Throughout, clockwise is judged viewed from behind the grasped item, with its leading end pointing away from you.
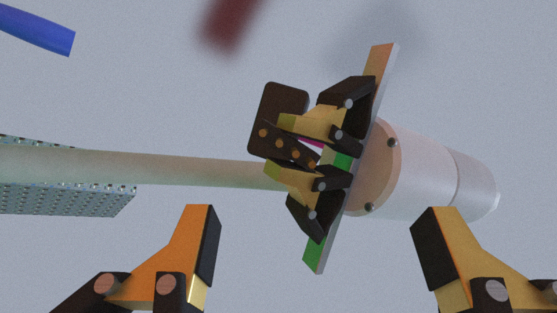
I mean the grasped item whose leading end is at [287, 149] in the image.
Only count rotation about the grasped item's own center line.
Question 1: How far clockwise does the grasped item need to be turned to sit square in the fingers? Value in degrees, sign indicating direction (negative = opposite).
16.1
